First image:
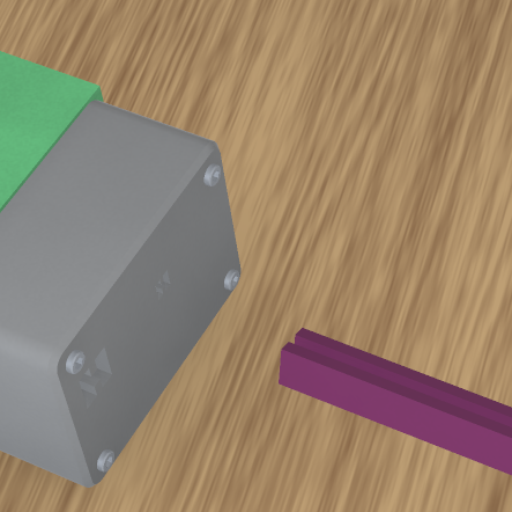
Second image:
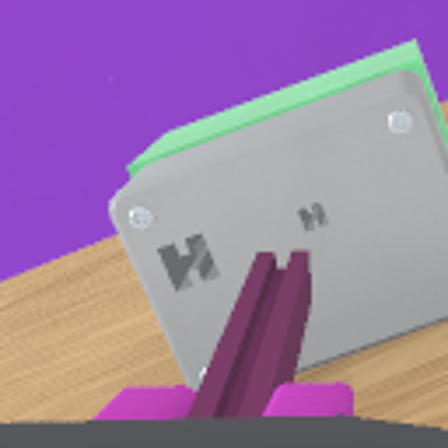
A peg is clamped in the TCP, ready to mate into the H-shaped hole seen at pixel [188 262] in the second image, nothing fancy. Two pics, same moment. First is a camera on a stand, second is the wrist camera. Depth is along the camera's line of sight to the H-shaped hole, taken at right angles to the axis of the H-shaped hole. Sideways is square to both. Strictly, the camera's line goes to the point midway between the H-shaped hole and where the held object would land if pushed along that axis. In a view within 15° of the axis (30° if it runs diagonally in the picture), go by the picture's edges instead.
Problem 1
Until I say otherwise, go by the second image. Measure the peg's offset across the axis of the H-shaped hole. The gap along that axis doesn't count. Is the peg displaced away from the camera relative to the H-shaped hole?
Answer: No

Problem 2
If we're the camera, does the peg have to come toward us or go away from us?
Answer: away from us

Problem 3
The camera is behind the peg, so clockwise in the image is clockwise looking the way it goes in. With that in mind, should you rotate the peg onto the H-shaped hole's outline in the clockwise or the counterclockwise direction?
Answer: Rotate it in the counterclockwise direction.
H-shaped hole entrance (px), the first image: x=95, y=377
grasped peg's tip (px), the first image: x=290, y=355
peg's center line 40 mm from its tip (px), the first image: x=489, y=432
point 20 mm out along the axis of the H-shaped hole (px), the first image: x=191, y=416
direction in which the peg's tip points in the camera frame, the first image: [-0.89, -0.34, 0.30]
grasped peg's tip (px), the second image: x=284, y=276
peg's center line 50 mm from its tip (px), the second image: x=247, y=392
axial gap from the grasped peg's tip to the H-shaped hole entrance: 28.9 mm
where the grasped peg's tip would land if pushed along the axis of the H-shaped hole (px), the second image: x=299, y=232
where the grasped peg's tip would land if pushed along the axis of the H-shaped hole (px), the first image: x=155, y=303
